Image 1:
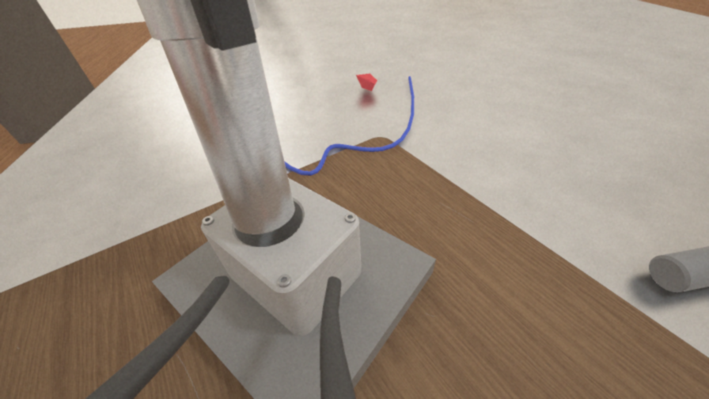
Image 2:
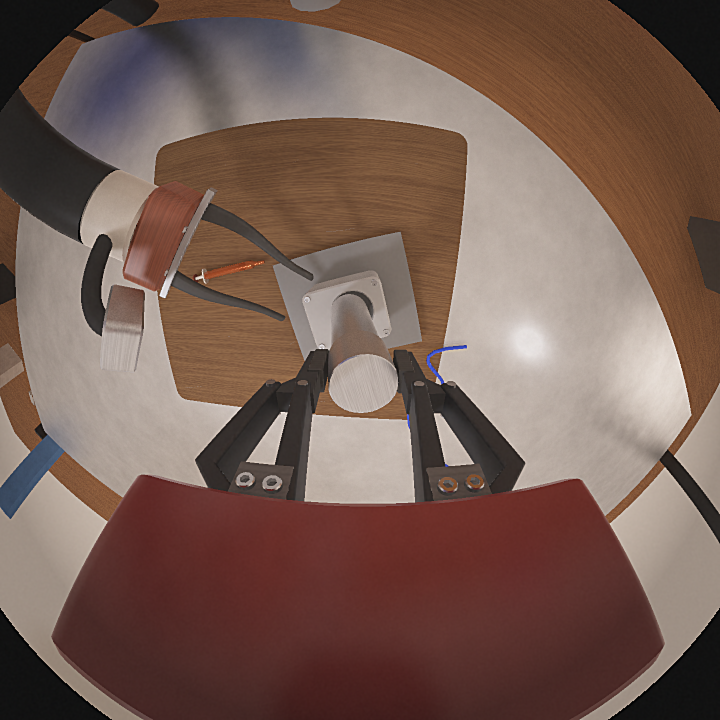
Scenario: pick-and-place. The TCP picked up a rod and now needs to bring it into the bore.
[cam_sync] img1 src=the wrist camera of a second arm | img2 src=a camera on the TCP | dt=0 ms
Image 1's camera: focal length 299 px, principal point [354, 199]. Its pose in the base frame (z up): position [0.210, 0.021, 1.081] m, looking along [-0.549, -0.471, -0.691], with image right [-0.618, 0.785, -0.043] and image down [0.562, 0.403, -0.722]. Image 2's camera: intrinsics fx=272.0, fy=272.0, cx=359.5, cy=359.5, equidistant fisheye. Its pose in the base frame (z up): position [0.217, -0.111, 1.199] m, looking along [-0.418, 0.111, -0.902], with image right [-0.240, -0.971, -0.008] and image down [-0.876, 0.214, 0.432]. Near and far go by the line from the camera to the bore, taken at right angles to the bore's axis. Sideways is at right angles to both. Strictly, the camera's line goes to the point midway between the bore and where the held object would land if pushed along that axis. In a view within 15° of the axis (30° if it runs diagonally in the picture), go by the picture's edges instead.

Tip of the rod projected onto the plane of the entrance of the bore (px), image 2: [349, 309]
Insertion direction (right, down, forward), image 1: [0.04, 0.72, 0.69]
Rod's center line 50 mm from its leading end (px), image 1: [236, 124]

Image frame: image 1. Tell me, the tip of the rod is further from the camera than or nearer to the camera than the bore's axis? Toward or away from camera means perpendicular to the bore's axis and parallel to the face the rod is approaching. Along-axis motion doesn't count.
Nearer

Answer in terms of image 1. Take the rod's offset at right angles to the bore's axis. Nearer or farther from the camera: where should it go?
farther
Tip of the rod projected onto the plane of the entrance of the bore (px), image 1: [267, 223]
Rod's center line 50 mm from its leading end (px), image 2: [353, 334]

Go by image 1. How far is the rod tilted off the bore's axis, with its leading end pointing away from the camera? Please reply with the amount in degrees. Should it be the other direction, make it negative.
-7
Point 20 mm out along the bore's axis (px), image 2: [351, 318]
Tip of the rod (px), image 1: [264, 216]
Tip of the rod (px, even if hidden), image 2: [348, 311]
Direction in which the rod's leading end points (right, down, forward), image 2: [-0.10, -0.49, 0.87]
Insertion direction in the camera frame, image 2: [0.01, -0.43, 0.90]
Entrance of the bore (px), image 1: [268, 218]
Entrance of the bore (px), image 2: [352, 311]
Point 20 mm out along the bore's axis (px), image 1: [258, 191]

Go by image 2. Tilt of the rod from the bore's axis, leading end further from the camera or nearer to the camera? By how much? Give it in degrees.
Nearer, 3°

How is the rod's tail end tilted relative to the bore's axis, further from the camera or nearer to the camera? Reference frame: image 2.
Further
